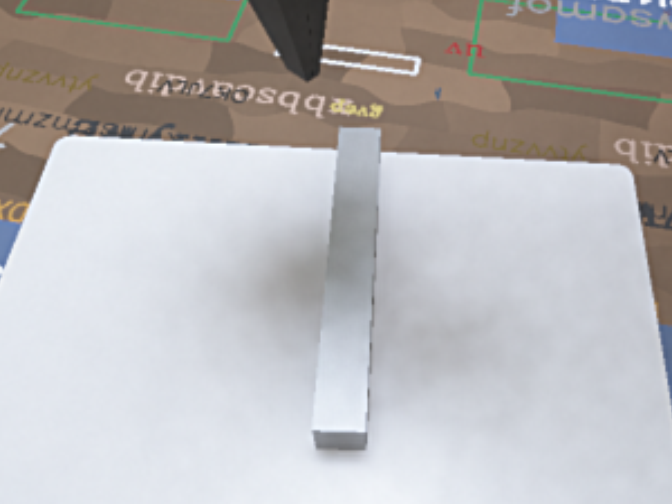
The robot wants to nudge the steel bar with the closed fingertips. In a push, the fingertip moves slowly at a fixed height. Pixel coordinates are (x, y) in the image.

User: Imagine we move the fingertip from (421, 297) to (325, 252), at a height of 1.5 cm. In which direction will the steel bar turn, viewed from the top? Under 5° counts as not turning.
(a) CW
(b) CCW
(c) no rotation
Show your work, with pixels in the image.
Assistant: In the image, it goes mostly left.
The center of mass is at (351, 272). Projected to the push's height, it's at (351, 267).
The push's line passes through the center of mass.
Pushing left, through the center of mass, slides it with almost no turn.
Answer: c
